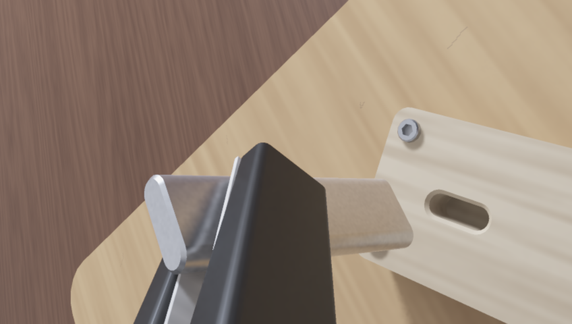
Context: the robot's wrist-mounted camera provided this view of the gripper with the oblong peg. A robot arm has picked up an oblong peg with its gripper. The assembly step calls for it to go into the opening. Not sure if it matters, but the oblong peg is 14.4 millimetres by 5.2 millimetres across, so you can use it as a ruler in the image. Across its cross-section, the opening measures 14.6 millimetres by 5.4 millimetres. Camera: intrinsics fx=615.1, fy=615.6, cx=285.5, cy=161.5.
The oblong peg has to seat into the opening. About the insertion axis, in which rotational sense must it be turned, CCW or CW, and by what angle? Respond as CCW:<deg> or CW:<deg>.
CCW:41

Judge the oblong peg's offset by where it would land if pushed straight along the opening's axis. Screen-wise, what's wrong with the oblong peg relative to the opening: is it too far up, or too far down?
It's too far down on the screen.

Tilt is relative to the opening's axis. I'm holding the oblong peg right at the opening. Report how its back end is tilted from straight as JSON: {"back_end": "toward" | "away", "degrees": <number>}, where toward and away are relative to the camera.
{"back_end": "away", "degrees": 7}

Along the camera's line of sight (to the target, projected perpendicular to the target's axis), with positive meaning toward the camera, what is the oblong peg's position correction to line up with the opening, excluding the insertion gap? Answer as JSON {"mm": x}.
{"mm": 1}

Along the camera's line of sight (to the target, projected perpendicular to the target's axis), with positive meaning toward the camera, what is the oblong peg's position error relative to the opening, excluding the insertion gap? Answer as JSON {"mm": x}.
{"mm": -1}

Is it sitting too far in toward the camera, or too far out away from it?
Too far out away from it

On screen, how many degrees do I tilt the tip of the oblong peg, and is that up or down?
6°, down
